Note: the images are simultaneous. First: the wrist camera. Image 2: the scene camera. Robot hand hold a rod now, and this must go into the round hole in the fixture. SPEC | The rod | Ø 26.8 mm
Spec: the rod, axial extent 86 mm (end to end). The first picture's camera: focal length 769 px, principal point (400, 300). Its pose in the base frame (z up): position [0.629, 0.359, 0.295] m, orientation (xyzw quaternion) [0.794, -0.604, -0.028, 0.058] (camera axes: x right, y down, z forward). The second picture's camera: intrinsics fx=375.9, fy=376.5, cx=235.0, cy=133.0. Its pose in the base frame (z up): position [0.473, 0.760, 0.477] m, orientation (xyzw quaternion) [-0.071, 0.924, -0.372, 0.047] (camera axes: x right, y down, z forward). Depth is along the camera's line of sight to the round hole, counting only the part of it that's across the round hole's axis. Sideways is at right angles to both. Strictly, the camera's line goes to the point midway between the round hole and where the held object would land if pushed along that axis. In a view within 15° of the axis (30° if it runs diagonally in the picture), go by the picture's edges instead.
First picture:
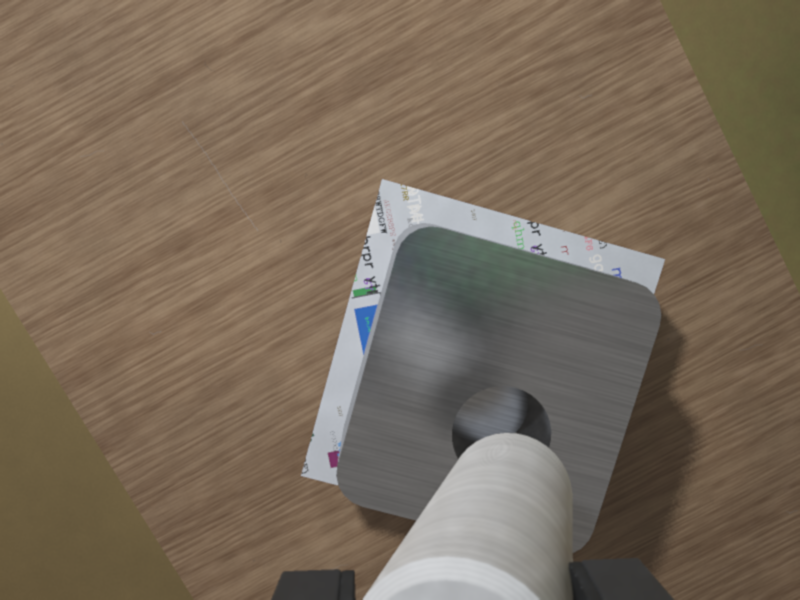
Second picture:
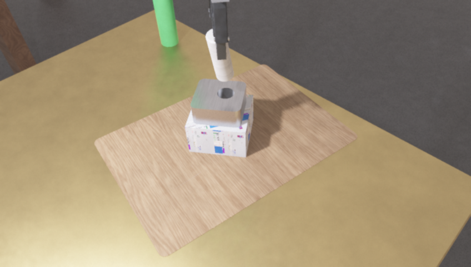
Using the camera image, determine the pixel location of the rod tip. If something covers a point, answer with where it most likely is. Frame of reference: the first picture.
(510, 491)
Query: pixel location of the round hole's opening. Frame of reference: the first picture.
(501, 434)
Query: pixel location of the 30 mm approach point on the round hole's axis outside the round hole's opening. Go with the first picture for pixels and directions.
(521, 473)
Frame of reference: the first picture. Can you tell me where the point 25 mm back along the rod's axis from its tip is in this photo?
(500, 524)
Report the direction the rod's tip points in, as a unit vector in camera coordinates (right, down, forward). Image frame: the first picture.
[0.22, -0.01, 0.98]
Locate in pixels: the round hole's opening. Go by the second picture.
(225, 93)
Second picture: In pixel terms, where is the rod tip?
(225, 75)
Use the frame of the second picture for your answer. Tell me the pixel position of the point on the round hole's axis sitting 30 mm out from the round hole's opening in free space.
(224, 78)
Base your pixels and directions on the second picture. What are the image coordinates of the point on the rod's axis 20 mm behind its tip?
(223, 66)
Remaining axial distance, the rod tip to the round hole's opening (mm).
38.3 mm
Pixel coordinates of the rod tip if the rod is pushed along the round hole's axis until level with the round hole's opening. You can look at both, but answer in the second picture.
(226, 94)
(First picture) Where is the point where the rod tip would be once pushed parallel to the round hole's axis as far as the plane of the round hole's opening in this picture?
(486, 439)
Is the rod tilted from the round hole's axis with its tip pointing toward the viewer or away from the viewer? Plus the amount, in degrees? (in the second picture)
away, 14 degrees
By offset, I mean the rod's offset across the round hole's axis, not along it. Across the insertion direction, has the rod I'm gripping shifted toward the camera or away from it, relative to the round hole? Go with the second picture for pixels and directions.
It has shifted toward the camera.
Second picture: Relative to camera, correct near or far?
Far
